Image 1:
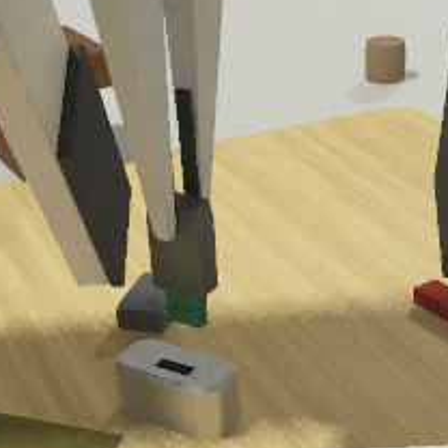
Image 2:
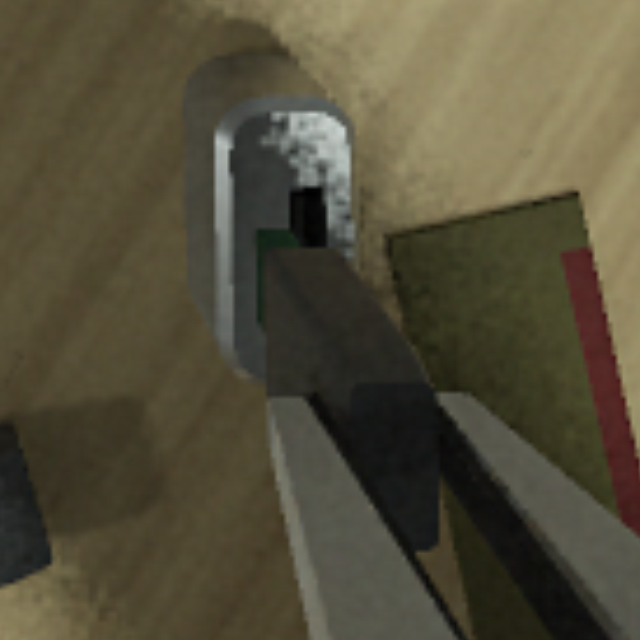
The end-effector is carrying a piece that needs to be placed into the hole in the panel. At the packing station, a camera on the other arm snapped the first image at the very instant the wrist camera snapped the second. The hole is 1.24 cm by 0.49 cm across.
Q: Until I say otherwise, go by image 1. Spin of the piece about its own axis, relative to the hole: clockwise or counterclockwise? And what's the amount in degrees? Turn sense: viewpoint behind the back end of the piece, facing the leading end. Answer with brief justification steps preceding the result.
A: Across its leading end, its midline runs from x=171, y=316 to x=204, y=326
Matched to the hole, that would run from x=171, y=316 to x=204, y=326
So it's rolled about 0°
Answer: 0 deg

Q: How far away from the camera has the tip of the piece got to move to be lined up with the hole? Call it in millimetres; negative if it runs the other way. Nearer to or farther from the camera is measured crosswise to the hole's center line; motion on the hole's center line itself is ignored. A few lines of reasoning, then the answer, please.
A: Image 1: leading end at x=188, y=321, hole at x=174, y=367
Image 2: leading end at x=273, y=275, hole at x=308, y=233
Let g be the gap along the axis, d the offset away from image 1's camera, and s the offset to the right in image 1
s ≈ 5.4 mm
In image 1 it looks 13.4 mm out along the axis: 0.84 g + 0.54 d - 0.01 s = 13.4
In image 2 it looks -6.7 mm across the axis (right is positive): -1.0 d - 0.05 s = -6.7
Solving: g = 11.9 mm, d = 6.4 mm
Answer: -6.4
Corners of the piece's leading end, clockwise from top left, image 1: x=167, y=320, x=176, y=313, x=208, y=322, x=200, y=329
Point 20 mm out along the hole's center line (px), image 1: x=168, y=310
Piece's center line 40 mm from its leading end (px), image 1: x=178, y=200
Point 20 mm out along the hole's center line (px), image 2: x=363, y=308
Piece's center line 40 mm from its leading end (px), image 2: x=393, y=464
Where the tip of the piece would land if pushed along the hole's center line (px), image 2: x=246, y=233
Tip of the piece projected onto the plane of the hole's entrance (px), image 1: x=191, y=354

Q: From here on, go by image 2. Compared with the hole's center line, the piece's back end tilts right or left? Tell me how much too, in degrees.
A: Left, 1 deg

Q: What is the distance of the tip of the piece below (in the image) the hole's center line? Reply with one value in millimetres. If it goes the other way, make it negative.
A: -0.1
